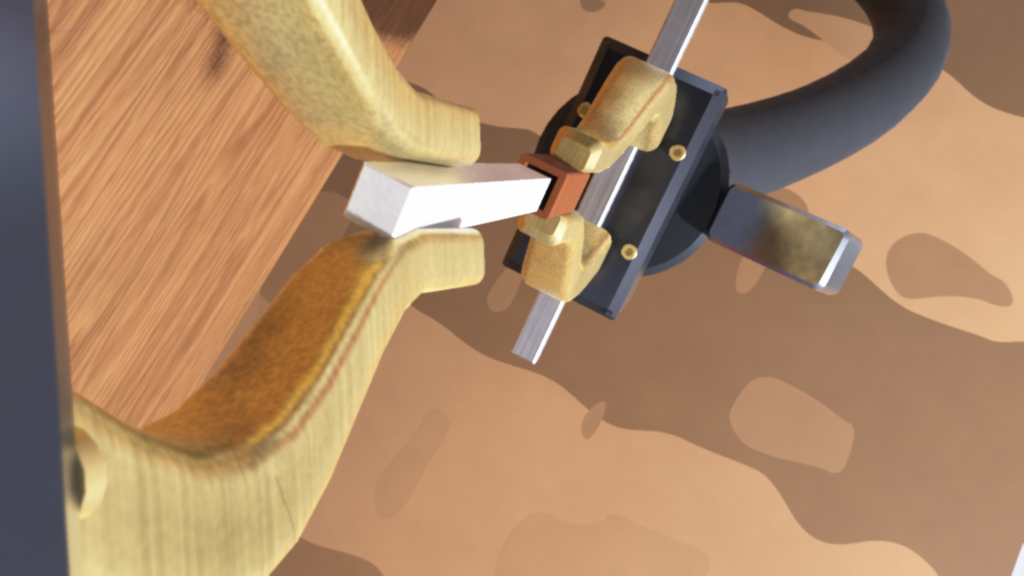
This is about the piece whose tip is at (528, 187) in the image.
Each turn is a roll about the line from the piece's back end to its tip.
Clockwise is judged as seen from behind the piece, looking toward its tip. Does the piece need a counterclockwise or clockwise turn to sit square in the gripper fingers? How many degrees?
28° counterclockwise
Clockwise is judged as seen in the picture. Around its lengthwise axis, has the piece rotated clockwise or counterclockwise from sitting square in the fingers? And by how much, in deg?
28° clockwise
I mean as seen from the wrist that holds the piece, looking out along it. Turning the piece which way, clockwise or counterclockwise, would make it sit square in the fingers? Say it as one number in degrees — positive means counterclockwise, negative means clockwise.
28
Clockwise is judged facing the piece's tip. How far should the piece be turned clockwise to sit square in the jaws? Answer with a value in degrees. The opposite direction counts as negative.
28
